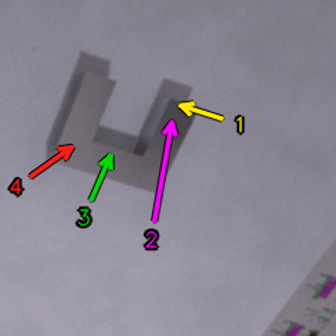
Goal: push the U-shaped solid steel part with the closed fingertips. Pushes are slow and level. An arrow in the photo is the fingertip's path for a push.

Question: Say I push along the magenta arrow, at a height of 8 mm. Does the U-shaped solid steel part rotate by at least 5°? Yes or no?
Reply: Yes
